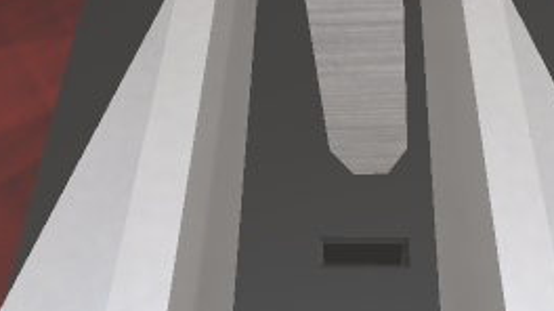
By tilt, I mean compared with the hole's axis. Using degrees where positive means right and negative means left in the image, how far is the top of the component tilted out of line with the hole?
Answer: -4°

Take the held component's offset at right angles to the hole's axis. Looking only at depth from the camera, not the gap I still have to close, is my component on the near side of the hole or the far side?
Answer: It's on the far side.

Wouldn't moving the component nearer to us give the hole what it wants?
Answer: Yes

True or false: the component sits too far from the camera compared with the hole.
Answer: True
